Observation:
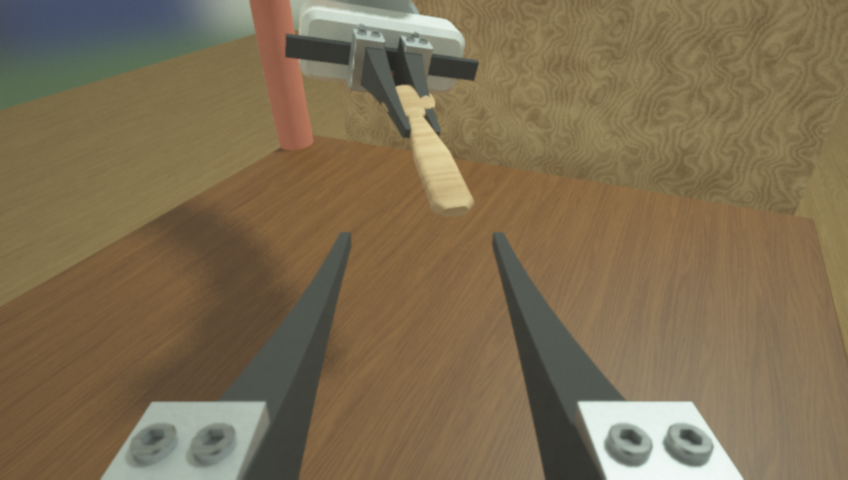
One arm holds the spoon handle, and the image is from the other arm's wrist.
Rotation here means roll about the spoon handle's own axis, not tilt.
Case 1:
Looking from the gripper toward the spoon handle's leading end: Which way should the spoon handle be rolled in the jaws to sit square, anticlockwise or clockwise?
anticlockwise

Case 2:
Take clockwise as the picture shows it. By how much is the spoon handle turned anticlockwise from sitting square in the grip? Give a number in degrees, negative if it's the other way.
14
